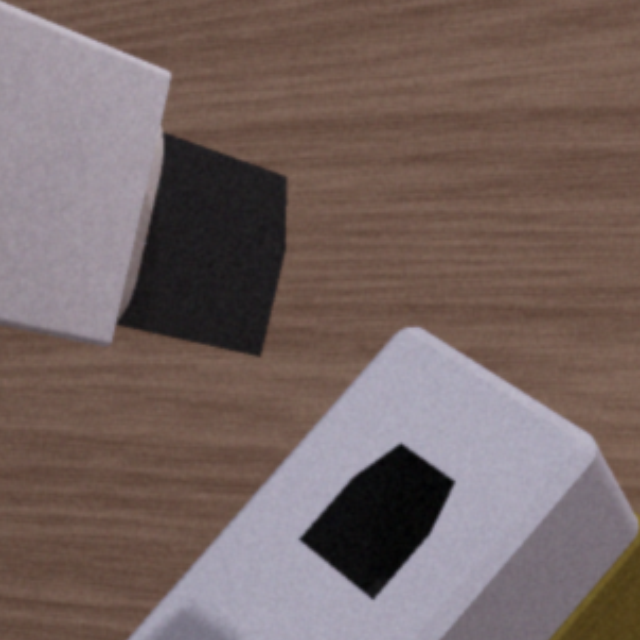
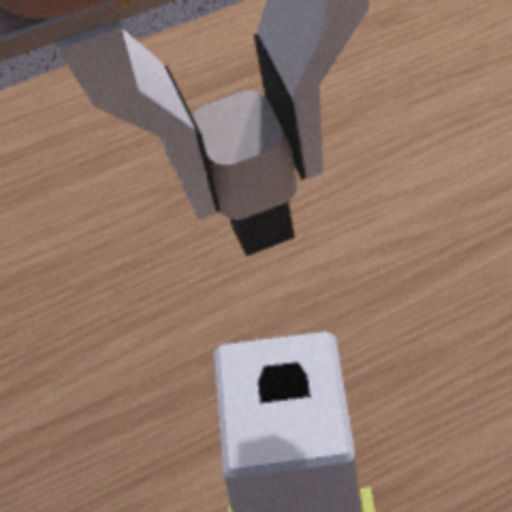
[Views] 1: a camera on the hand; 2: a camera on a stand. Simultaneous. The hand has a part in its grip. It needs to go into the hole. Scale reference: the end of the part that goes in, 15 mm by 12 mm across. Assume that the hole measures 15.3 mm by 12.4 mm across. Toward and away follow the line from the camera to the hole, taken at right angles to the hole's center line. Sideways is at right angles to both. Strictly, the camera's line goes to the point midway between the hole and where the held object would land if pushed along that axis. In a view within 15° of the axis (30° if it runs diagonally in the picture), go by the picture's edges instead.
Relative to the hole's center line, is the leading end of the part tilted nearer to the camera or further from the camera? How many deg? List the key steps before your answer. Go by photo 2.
If it were straight, the part would be seen about 58° from end-on
It's seen about 33° from end-on
Its back end leans 58 - 33 = 25° nearer to the camera, so its leading end points further from the camera
=> 25 deg further

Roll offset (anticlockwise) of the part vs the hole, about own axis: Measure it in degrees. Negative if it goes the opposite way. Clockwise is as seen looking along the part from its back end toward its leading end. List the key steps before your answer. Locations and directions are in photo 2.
Across its leading end, its midline runs from (233, 232) to (282, 213)
Matched to the hole, that would run from (232, 226) to (284, 219)
So it's rolled about 16° anticlockwise
=> +16

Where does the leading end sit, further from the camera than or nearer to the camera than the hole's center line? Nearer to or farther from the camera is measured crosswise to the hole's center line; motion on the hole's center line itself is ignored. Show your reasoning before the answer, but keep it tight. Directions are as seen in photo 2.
Photo 2: leading end at (258, 222), hole at (283, 381)
Photo 1: leading end at (234, 259), hole at (381, 515)
Let g be the gap along the axis, d the offset away from photo 2's camera, and s the offset to the right in photo 2
s ≈ 0.1 mm
In photo 2 it looks 36.9 mm out along the axis: 0.8 g + 0.6 d = 36.9
In photo 1 it looks 4.6 mm across the axis (right is positive): 0.98 d + 0.2 s = 4.6
Solving: g = 42.6 mm, d = 4.7 mm
=> Further
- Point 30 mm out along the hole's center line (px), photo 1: (261, 374)
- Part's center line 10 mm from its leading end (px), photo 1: (147, 234)
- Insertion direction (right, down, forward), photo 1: [0.41, 0.45, 0.79]
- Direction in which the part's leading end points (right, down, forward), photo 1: [0.67, 0.09, 0.74]
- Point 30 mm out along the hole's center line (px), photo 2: (266, 279)
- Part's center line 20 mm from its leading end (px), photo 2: (247, 173)
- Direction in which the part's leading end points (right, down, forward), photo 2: [-0.06, 0.39, 0.92]
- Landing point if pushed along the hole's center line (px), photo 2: (281, 370)
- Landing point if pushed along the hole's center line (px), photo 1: (409, 482)

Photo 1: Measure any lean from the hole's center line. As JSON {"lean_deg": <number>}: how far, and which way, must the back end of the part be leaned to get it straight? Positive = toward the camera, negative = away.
{"lean_deg": -4}

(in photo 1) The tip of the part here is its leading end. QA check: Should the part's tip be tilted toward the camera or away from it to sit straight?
The tip should be tilted 4° toward the camera.
